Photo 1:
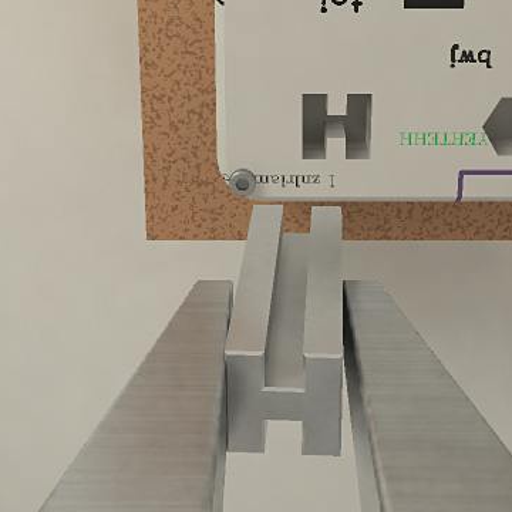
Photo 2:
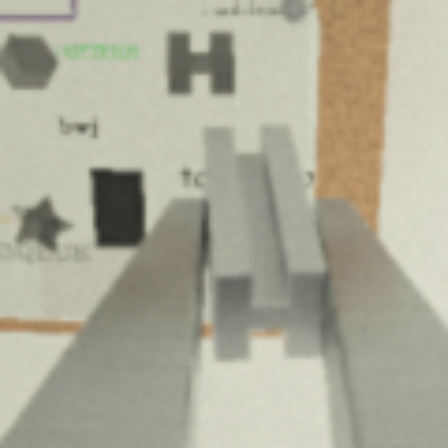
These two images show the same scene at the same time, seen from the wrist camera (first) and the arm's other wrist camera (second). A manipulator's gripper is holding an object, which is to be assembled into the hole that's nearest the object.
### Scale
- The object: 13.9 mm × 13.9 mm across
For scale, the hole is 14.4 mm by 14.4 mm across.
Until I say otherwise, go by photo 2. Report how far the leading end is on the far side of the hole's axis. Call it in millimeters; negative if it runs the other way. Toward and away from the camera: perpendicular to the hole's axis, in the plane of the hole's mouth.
-2.3

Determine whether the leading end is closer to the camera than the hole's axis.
Yes

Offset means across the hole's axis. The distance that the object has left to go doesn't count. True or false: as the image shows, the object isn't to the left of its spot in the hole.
True

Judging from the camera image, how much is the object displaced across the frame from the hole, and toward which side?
9.5 mm toward the right

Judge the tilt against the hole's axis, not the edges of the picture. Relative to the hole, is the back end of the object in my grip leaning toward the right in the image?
Yes

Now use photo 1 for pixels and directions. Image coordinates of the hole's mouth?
(336, 126)

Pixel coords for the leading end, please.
(297, 244)

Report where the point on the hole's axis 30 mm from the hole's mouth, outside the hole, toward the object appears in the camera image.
(347, 181)

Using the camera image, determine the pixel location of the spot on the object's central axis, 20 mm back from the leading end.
(291, 306)

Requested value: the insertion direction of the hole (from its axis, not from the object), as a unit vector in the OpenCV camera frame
[0.00, -0.29, 0.96]

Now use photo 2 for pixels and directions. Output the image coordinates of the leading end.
(246, 164)

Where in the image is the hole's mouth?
(200, 63)

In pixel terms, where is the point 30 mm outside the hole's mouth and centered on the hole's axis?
(193, 119)

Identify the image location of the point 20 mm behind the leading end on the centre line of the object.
(255, 224)

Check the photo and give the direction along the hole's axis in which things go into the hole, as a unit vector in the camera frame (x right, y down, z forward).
[0.00, -0.29, 0.96]

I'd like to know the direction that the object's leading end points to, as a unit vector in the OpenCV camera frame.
[-0.06, -0.30, 0.95]

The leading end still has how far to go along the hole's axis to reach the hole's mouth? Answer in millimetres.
52.6 mm

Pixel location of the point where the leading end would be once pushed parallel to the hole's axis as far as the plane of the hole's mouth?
(245, 55)

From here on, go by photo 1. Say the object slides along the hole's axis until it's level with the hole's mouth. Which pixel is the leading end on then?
(290, 134)
